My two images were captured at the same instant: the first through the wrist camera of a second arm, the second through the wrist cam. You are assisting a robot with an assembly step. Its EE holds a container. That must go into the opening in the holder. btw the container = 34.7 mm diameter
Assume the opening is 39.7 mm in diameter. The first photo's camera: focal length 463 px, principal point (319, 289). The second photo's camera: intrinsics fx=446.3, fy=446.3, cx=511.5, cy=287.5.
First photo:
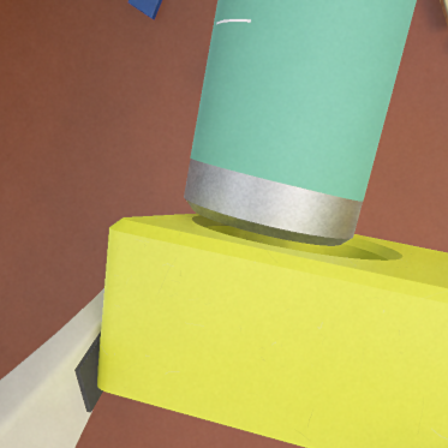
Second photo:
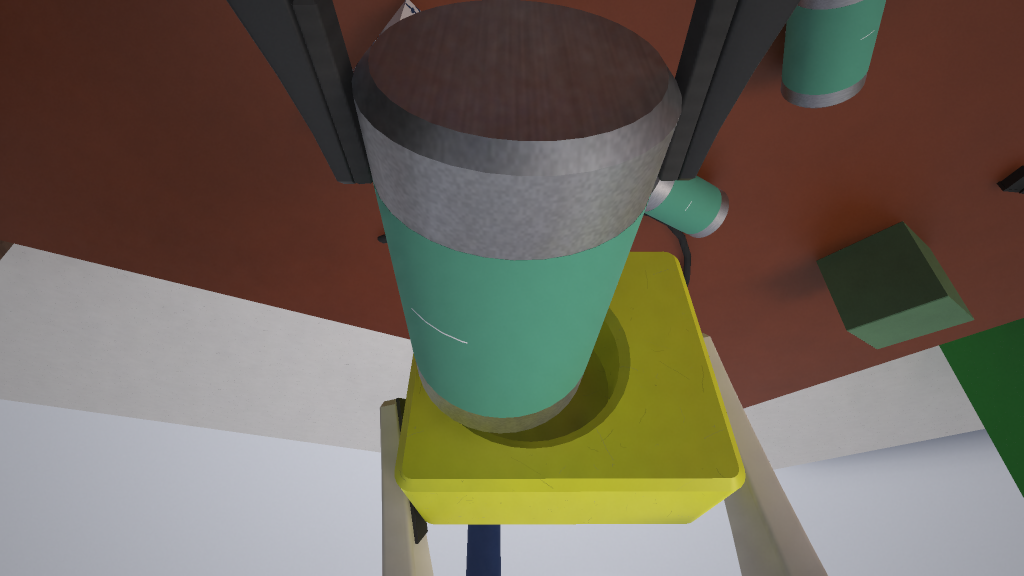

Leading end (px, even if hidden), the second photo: (501, 356)
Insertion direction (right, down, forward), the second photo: [0.01, 0.63, 0.78]
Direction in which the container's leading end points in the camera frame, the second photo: [-0.05, 0.62, 0.78]
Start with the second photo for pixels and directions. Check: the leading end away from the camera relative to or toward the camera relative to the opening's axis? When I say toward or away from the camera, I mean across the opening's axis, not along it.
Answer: Toward
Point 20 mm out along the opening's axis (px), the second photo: (530, 291)
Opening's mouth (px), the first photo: (299, 235)
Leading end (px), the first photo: (269, 225)
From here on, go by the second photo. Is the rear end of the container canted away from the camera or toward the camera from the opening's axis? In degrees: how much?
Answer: 0°
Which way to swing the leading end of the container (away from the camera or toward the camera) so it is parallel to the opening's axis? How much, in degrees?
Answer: 0°
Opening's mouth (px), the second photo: (528, 347)
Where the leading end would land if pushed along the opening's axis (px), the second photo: (501, 359)
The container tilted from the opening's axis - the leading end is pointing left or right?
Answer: Left
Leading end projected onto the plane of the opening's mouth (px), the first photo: (268, 230)
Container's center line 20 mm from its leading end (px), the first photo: (291, 125)
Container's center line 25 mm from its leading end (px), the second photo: (505, 282)
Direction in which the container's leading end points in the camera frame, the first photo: [-0.24, 0.94, 0.23]
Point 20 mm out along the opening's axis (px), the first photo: (316, 136)
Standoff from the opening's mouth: 1 mm
